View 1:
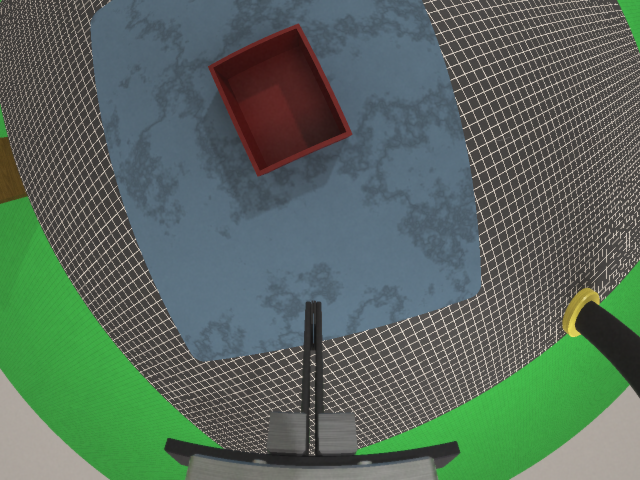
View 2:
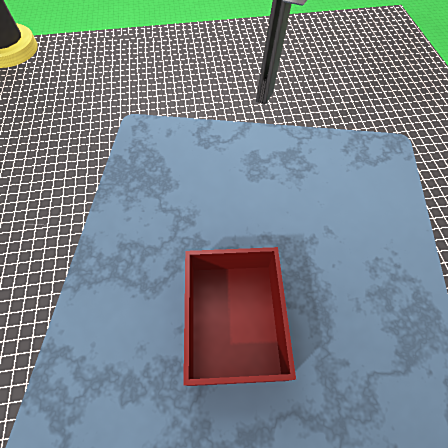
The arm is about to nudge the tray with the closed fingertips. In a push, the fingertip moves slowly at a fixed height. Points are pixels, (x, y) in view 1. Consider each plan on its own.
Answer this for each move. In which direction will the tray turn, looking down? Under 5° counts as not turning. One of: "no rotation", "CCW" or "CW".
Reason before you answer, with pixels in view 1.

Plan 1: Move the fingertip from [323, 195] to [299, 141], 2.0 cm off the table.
Center of mass: [281, 102]
The line of the push goes through the center of mass.
That leaves almost no lever to turn it.
Answer: no rotation

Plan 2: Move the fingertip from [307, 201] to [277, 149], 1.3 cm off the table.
Center of mass: [281, 102]
Looking along the push, its line passes 2.6 cm left of the center of mass.
Pushing on the left turns it clockwise.
Answer: CW

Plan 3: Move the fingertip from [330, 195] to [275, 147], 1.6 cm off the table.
Center of mass: [281, 102]
Looking along the push, its line passes 3.7 cm left of the center of mass.
Pushing on the left turns it clockwise.
Answer: CW

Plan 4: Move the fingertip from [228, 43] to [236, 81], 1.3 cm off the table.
Center of mass: [281, 102]
Looking along the push, its line passes 3.8 cm right of the center of mass.
Pushing on the right turns it counterclockwise.
Answer: CCW

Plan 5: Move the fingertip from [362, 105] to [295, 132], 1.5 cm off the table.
Center of mass: [281, 102]
Looking along the push, its line passes 3.3 cm left of the center of mass.
Pushing on the left turns it clockwise.
Answer: CW

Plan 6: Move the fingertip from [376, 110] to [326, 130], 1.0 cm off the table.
Center of mass: [281, 102]
Looking along the push, its line passes 4.2 cm left of the center of mass.
Pushing on the left turns it clockwise.
Answer: CW

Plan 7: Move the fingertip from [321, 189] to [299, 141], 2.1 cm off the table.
Center of mass: [281, 102]
The line of the push goes through the center of mass.
That leaves almost no lever to turn it.
Answer: no rotation

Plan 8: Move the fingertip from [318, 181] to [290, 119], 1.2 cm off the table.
Center of mass: [281, 102]
The line of the push goes through the center of mass.
That leaves almost no lever to turn it.
Answer: no rotation
